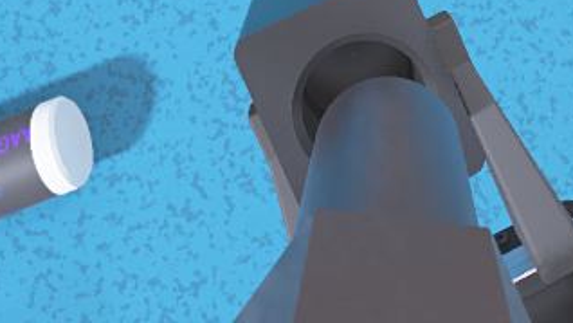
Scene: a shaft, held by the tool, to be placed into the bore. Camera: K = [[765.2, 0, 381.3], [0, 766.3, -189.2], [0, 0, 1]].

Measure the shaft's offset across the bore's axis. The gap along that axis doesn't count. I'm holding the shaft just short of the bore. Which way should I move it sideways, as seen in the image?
Left.
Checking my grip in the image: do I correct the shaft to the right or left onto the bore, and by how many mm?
Left, 2.0 mm
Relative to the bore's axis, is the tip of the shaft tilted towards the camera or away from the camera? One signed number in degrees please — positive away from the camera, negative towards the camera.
-1
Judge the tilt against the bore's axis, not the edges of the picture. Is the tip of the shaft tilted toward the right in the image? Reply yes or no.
yes
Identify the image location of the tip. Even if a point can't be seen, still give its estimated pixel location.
(387, 149)
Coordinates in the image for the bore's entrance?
(365, 107)
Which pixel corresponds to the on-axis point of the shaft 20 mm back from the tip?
(387, 206)
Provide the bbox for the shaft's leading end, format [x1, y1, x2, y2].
[315, 76, 460, 223]
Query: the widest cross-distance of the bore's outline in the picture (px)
132
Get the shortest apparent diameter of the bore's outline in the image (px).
125
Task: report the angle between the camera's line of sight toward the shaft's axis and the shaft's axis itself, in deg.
23
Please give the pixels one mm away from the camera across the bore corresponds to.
4.8
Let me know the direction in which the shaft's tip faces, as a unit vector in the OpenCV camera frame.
[0.01, 0.01, 1.00]
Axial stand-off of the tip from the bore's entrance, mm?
23.6 mm
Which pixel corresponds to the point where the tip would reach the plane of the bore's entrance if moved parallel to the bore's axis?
(375, 106)
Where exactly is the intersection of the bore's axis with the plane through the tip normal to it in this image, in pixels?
(376, 150)
